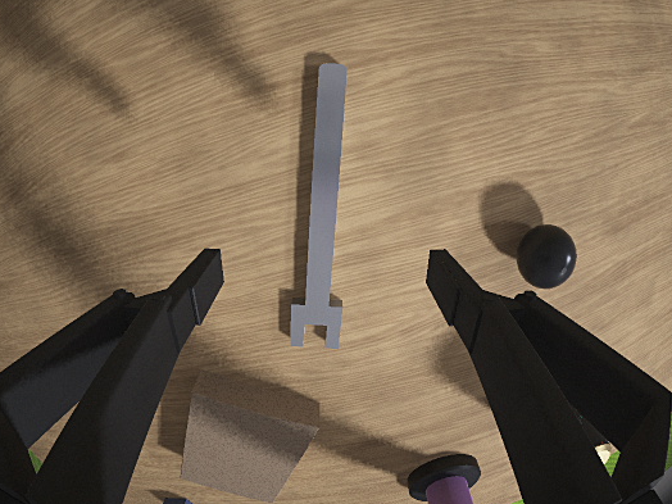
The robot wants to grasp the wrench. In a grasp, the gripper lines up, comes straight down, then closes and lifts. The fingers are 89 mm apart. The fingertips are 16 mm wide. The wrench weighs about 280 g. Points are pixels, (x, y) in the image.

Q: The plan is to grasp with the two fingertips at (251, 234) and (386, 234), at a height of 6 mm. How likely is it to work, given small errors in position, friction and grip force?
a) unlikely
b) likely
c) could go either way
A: b
